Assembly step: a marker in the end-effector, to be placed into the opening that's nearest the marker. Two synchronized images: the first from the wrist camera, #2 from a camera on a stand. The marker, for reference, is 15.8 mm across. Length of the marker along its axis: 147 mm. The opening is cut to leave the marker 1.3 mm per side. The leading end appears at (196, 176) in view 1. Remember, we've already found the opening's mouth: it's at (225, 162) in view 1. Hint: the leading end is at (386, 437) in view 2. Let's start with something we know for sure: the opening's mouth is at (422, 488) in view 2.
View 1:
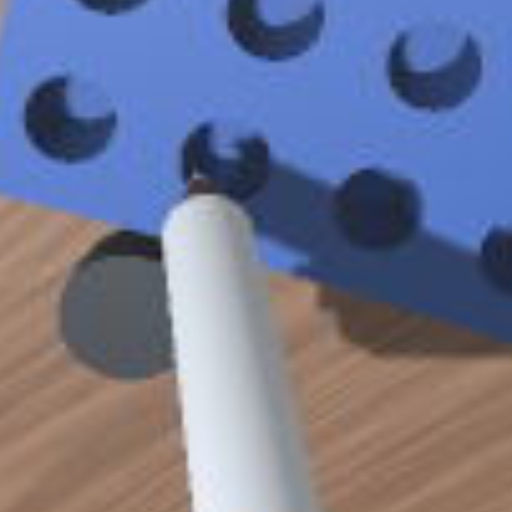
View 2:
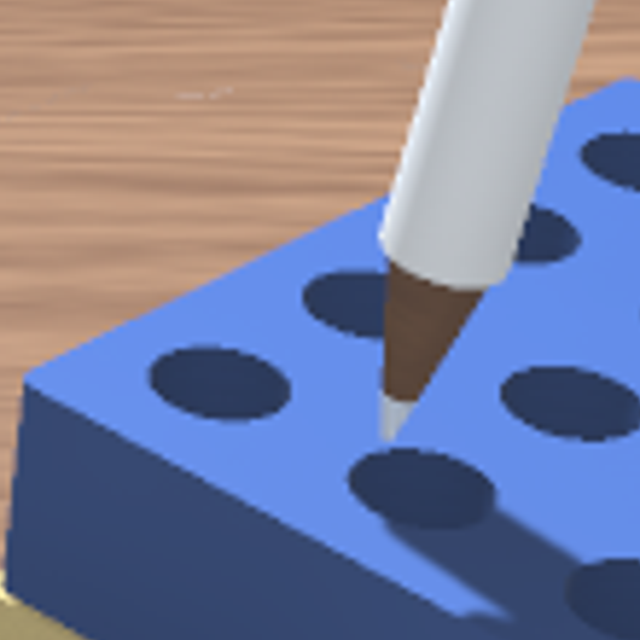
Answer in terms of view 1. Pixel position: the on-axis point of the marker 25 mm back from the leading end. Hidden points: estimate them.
(206, 229)
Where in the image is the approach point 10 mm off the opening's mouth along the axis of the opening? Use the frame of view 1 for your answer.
(223, 182)
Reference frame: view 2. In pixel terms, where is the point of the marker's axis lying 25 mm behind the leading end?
(438, 268)
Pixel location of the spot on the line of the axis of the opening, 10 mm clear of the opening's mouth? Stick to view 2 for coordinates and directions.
(433, 418)
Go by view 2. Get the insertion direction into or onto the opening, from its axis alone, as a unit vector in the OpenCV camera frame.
[-0.05, 0.90, 0.44]
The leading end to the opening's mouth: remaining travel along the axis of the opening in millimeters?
5.8 mm
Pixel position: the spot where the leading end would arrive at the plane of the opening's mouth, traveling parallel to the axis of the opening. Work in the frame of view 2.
(380, 477)
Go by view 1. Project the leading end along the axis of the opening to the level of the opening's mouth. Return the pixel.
(198, 165)
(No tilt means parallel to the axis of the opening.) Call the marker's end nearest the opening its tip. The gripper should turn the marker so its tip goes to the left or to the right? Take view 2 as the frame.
So the tip goes to the right.
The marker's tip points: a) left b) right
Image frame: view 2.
a
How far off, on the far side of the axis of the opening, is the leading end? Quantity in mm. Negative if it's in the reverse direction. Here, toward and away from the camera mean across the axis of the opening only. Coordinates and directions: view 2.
0.8
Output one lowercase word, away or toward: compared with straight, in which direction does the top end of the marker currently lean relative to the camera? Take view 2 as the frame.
toward
